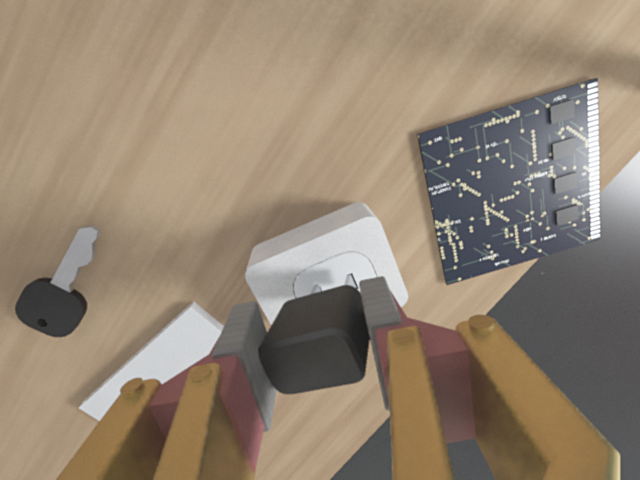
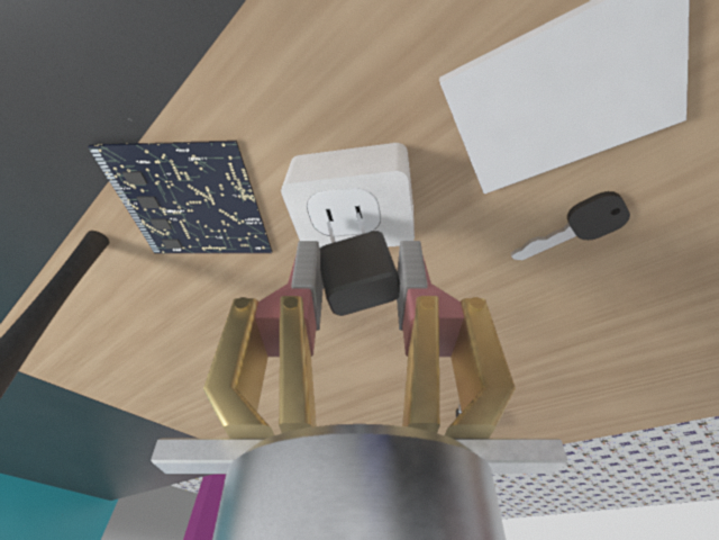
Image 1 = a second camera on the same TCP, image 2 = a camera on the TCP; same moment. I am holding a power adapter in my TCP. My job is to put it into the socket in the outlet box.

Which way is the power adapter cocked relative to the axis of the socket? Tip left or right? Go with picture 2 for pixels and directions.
Left
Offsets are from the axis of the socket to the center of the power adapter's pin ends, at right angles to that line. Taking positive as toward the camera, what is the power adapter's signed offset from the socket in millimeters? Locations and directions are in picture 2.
-2.2 mm
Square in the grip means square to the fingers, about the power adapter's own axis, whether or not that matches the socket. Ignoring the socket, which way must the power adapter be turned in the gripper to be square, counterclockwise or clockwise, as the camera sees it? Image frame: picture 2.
It must be turned clockwise in the gripper.
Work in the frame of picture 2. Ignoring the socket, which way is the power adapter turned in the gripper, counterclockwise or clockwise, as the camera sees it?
It's turned counterclockwise in the gripper.
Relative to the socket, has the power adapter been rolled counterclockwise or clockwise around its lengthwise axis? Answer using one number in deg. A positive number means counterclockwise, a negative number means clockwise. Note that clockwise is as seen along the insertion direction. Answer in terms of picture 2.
+0.5
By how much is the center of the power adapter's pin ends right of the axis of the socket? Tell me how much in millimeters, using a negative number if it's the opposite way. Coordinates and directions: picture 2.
+0.6
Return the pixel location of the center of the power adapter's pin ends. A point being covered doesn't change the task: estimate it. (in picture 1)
(335, 286)
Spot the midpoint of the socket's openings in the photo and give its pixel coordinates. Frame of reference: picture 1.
(336, 288)
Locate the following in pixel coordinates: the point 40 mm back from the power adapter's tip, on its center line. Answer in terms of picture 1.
(309, 363)
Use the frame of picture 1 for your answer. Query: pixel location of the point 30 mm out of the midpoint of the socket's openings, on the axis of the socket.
(349, 337)
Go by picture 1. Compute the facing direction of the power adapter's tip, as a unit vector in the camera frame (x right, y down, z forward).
[0.21, -0.37, 0.91]
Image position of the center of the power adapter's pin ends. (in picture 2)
(344, 222)
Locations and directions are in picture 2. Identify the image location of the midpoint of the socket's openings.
(344, 213)
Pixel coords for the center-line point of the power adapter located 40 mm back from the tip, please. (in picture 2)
(364, 294)
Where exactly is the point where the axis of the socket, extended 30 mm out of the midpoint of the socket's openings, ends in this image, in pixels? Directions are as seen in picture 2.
(336, 264)
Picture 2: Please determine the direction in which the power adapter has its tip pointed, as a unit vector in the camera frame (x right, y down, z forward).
[-0.21, -0.73, 0.65]
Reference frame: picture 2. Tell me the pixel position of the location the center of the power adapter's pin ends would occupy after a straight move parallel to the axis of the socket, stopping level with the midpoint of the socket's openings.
(344, 218)
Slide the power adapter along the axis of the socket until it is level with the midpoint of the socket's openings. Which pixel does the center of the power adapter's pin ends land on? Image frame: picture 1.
(334, 283)
